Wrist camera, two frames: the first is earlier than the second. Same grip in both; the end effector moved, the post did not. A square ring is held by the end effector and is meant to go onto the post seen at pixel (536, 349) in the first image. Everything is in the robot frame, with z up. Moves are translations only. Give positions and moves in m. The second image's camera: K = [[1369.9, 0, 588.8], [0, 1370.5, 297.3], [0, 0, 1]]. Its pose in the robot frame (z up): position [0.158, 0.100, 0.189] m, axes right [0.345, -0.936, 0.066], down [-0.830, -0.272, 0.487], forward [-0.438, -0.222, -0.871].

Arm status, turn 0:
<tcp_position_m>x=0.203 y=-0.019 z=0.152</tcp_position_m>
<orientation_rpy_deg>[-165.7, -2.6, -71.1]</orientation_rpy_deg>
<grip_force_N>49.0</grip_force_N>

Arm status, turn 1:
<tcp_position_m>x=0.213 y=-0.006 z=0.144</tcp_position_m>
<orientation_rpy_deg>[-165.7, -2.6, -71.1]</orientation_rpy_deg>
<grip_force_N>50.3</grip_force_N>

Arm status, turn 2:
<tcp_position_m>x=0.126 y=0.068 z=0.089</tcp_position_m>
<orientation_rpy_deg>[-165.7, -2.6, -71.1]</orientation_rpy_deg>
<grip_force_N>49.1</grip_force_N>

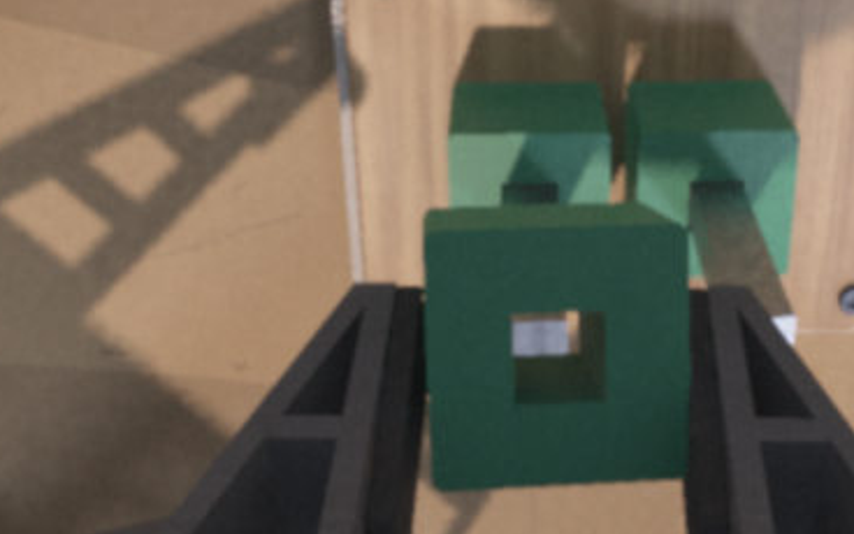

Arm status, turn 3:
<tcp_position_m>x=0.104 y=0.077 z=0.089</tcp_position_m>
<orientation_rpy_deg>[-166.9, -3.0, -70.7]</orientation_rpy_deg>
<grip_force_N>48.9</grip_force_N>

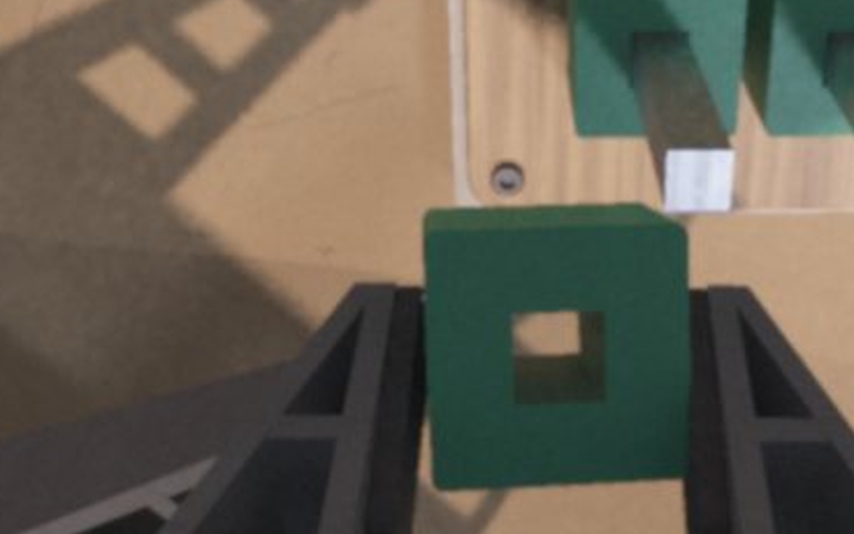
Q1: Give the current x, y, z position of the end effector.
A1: x=0.104 y=0.077 z=0.089
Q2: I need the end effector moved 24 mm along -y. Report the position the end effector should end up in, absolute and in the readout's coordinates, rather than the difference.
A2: x=0.104 y=0.053 z=0.089
